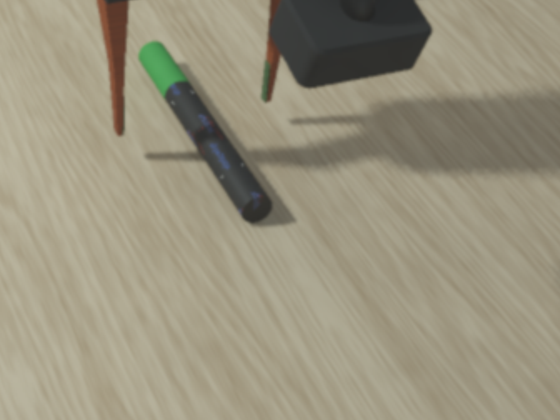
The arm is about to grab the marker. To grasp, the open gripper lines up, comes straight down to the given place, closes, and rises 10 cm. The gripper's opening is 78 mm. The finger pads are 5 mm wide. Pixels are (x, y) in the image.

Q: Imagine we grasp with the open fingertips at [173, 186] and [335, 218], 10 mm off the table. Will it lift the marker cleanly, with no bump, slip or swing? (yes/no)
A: no
